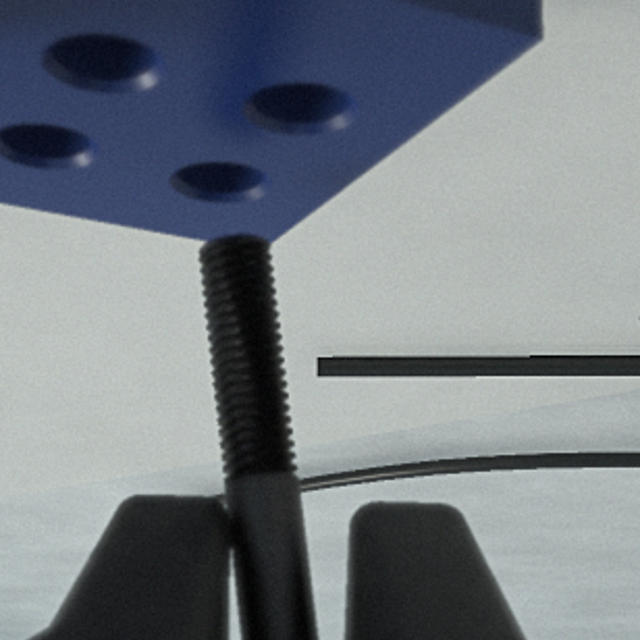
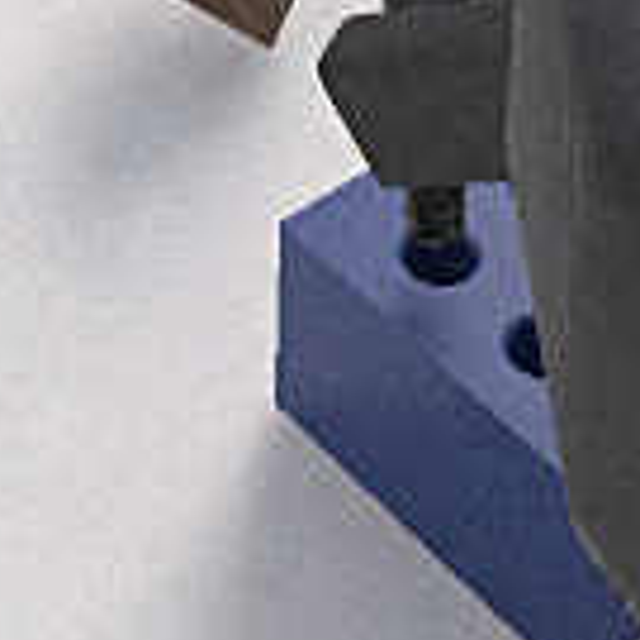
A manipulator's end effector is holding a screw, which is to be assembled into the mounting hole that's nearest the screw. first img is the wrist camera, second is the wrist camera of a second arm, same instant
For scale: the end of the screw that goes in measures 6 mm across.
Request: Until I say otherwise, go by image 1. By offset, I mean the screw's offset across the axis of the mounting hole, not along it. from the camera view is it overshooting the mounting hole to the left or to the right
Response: to the right
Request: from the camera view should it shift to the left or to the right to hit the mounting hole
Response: to the left
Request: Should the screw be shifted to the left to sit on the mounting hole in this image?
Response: Yes
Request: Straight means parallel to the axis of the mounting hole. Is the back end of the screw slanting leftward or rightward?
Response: It slants rightward.
